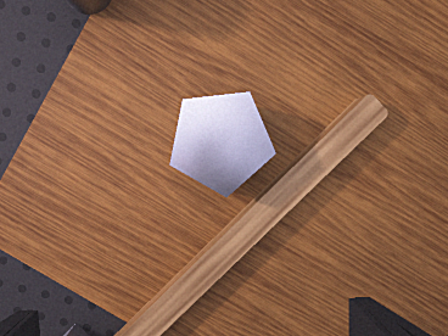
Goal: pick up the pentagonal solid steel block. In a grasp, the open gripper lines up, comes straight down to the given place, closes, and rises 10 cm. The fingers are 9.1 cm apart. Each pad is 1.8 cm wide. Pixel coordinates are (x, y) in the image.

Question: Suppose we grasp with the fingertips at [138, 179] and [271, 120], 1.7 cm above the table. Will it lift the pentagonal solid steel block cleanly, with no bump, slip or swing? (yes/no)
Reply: yes
